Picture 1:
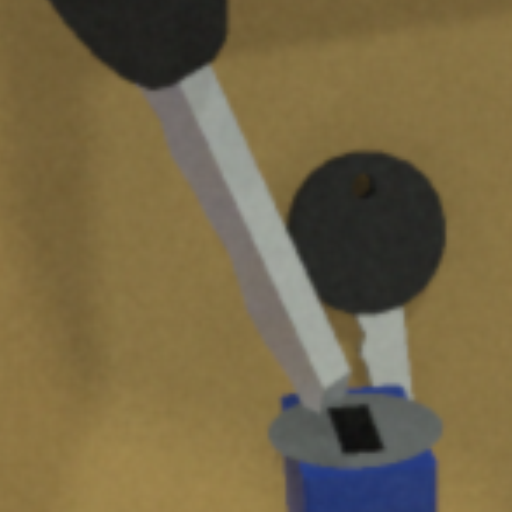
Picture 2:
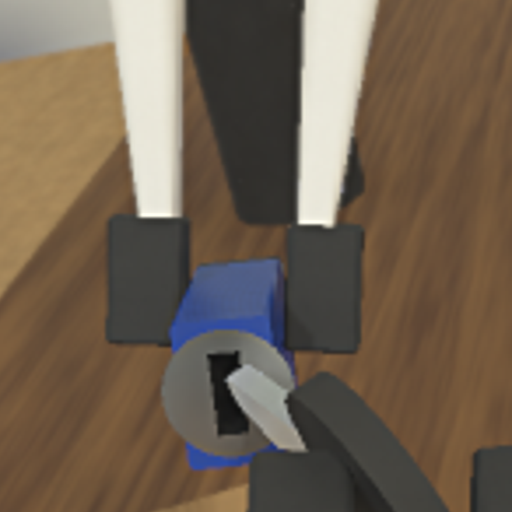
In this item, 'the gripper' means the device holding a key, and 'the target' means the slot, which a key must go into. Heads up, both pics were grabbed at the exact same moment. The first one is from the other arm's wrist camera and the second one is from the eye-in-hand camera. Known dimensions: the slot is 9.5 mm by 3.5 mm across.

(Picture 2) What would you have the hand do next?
Tilt the key's back end 19 degrees left and 7 degrees to the far side, pivoting on its leading end. Roll it 25 degrees clockwise, as seen from its back end. Move the key 2 mm left and 1 mm to the far side. Then push it straight in.
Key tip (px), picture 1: (324, 400)
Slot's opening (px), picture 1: (355, 429)
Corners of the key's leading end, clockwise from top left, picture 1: (303, 406), (329, 388), (345, 394), (319, 412)
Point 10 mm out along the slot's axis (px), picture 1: (351, 317)
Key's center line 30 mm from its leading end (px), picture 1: (166, 66)
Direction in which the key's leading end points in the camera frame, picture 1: [0.37, 0.77, 0.51]
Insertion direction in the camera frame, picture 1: [0.02, 0.87, 0.50]
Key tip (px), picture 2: (249, 396)
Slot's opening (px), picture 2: (228, 393)
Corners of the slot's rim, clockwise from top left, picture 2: (207, 354), (239, 350), (250, 433), (218, 436)
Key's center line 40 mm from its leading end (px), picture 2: (381, 497)
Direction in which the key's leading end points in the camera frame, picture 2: [-0.39, -0.27, 0.88]
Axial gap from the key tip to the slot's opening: 3 mm
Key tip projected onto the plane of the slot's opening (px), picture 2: (251, 389)
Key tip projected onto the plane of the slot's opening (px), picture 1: (326, 433)
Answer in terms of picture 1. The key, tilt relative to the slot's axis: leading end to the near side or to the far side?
Far side
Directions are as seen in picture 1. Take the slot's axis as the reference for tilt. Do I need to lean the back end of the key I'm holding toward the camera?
No.
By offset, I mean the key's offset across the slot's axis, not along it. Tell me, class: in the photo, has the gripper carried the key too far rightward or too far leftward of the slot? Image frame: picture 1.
It has carried it too far leftward.
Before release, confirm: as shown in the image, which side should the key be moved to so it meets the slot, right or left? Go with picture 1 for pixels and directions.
Right
